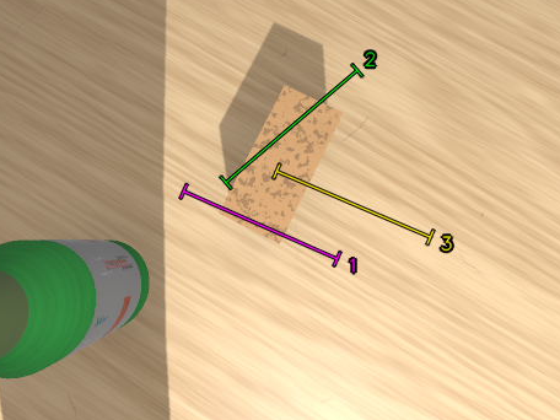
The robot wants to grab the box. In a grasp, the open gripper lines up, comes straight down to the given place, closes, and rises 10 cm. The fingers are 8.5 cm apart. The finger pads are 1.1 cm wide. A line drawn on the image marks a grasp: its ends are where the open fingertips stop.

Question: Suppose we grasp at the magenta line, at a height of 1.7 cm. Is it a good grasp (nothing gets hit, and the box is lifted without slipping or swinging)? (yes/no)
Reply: yes
